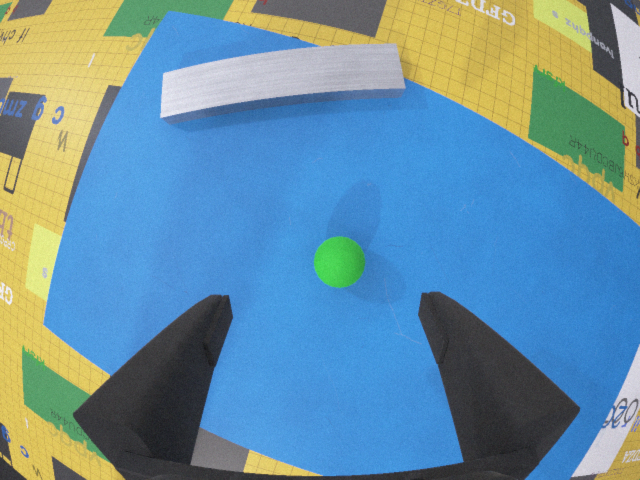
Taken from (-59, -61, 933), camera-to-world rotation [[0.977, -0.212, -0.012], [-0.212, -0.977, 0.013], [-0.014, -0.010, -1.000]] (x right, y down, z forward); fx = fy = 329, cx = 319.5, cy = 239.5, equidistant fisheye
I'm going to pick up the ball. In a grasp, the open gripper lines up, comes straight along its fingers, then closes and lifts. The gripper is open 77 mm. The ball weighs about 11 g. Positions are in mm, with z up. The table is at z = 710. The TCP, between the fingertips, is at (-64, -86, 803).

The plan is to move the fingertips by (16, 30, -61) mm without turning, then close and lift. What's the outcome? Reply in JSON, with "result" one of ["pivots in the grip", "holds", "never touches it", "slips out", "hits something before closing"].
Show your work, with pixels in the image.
Open fingertips: (275, 231) and (406, 229)
Their height above the table: 33 mm
Way in: clear.
Between the pads: nothing. They close 4 mm to the side of it.
Answer: {"result": "never touches it"}

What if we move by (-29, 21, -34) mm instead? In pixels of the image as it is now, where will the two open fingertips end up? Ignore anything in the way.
(189, 265) and (336, 264)

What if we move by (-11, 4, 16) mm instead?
(190, 308) and (400, 308)

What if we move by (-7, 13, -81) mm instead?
(250, 266) and (369, 264)

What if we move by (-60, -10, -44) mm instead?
(163, 324) and (291, 330)
